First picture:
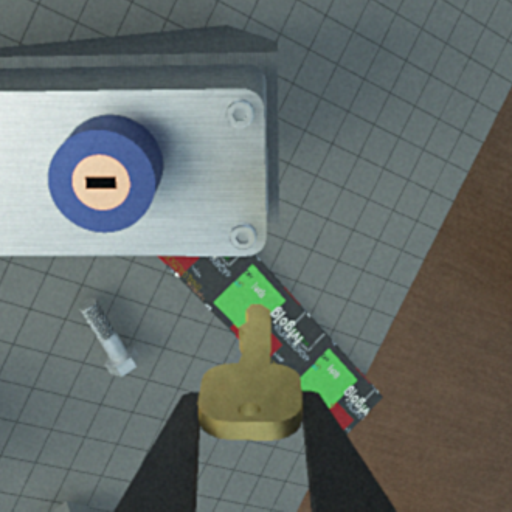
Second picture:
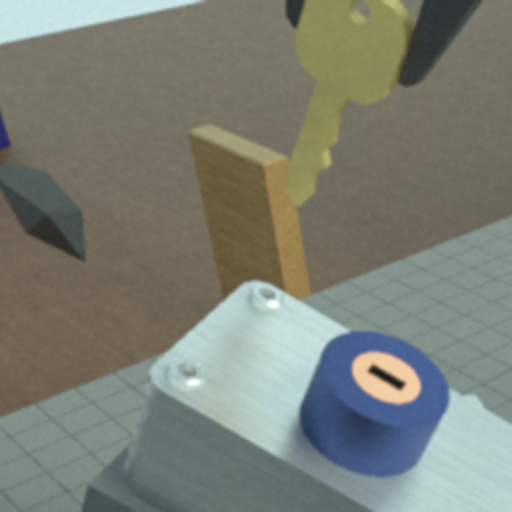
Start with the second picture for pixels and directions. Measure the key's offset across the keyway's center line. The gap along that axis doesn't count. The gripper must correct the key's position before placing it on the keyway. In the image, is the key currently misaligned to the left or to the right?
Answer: To the left
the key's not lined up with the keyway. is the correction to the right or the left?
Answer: to the right
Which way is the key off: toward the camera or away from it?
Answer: Away from the camera, 36 mm.
